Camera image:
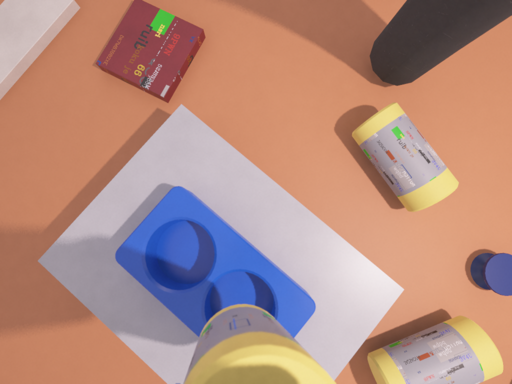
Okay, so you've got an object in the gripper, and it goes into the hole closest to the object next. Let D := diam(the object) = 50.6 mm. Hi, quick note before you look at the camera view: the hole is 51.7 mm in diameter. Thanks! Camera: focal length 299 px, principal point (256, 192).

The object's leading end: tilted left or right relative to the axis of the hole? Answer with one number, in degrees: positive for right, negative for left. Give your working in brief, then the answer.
Leading end at (241, 351)
30 mm back along its center line: (245, 368)
If it were straight, that would be at (238, 377)
The difference has a component of 5.8 px right
At about 2.15 px/mm, that's 5.8 / 2.15 = 2.7 mm
Its rear end leans asin(2.7 / 30) = 5° that way, so its leading end points left
Answer: -5

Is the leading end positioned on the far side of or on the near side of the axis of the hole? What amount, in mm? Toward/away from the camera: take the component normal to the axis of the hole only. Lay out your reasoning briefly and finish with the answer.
Leading end at (241, 351), hole at (239, 308)
Gap along the axis ≈ 45.8 mm
Pushed straight in, it lands at (245, 325)
Its miss has a component of 15.1 px to the far side
Scale that way ≈ 1.45 px/mm
Offset = 15.1 / 1.45 = 10.4 mm
Answer: far side, 10.4 mm

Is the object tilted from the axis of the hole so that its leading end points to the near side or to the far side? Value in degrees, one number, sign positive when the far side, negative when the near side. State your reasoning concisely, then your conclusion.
Leading end at (241, 351)
30 mm back along its center line: (245, 368)
If it were straight, that would be at (238, 377)
The difference has a component of 9.4 px to the near side
At about 2.29 px/mm, that's 9.4 / 2.29 = 4.1 mm
Its rear end leans asin(4.1 / 30) = 8° that way, so its leading end points to the far side
Answer: 8
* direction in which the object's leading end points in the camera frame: [-0.10, 0.24, 0.97]
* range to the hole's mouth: 23.1 cm
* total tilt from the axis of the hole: 9°
